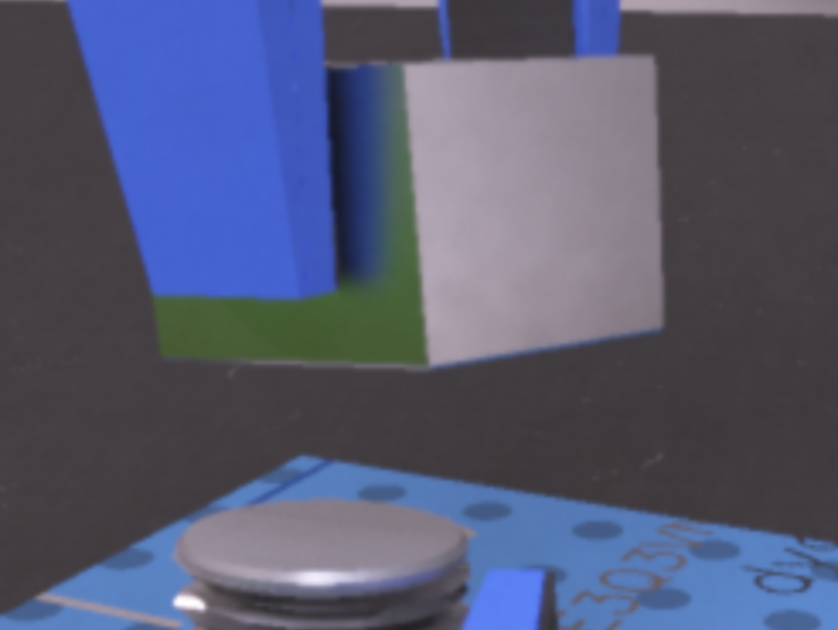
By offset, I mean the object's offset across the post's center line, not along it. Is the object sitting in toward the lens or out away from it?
out
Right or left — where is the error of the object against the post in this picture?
Right
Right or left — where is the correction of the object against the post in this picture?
Left
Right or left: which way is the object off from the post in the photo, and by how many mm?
Right, 7.3 mm
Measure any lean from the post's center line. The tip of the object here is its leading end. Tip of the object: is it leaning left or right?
Right.
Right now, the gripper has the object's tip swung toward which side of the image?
Right
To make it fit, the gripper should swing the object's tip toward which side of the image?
Left
